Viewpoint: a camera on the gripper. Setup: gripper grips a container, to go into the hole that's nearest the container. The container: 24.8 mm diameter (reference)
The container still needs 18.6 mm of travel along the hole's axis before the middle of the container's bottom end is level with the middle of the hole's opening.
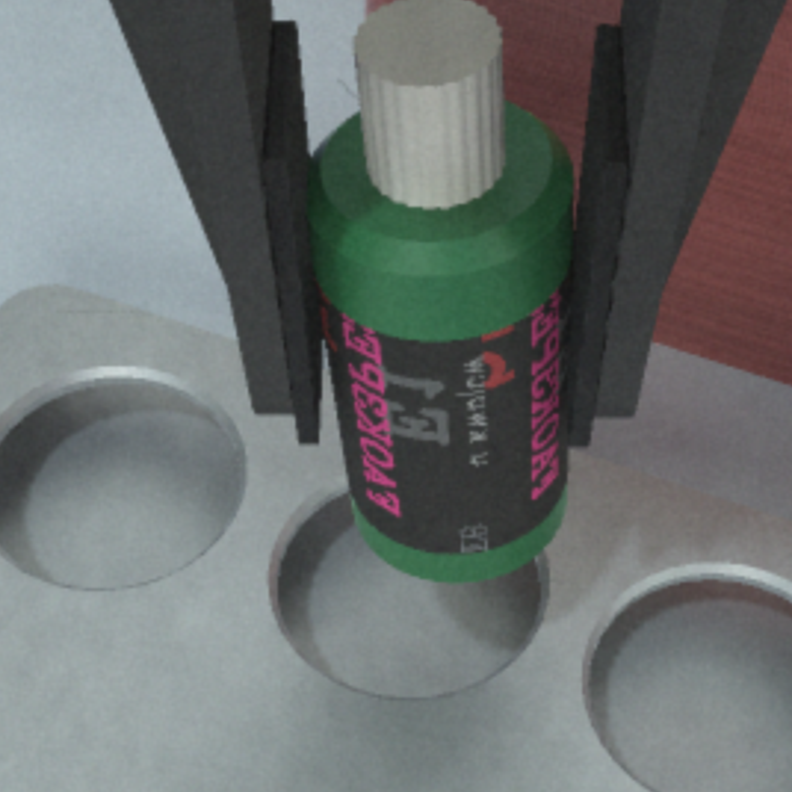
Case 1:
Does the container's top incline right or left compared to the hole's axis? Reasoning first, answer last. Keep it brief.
Leading end at (460, 508)
50 mm back along its center line: (434, 139)
If it were straight, that would be at (478, 171)
The difference has a component of 45.1 px left
At about 11.41 px/mm, that's 45.1 / 11.41 = 4.0 mm
Its top leans asin(4.0 / 50) = 5° that way, so its leading end points right
Answer: Left
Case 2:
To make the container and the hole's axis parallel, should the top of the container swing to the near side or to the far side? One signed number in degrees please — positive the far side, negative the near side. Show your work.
Leading end at (460, 508)
50 mm back along its center line: (434, 139)
If it were straight, that would be at (478, 171)
The difference has a component of 32.4 px to the far side
At about 8.31 px/mm, that's 32.4 / 8.31 = 3.9 mm
Its top leans asin(3.9 / 50) = 4° that way, so its leading end points to the near side
Answer: -4
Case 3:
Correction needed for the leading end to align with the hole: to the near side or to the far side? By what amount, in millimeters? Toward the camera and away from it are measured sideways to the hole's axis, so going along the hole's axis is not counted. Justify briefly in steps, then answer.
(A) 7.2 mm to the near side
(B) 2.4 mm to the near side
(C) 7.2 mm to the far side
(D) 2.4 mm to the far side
Leading end at (460, 508), hole at (409, 576)
Gap along the axis ≈ 18.6 mm
Pushed straight in, it lands at (455, 594)
Its miss has a component of 15.9 px to the near side
Scale that way ≈ 6.65 px/mm
Offset = 15.9 / 6.65 = 2.4 mm
Answer: D
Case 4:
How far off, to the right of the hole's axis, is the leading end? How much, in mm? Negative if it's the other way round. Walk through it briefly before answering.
Leading end at (460, 508), hole at (409, 576)
Gap along the axis ≈ 18.6 mm
Pushed straight in, it lands at (455, 594)
Its miss has a component of 46.9 px right
Scale that way ≈ 7.84 px/mm
Offset = 46.9 / 7.84 = 6.0 mm
Answer: 6.0
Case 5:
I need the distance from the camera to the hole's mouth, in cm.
19.8 cm
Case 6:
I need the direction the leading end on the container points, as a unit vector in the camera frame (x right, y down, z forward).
[0.05, 0.50, 0.86]
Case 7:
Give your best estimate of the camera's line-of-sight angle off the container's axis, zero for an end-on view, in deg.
40
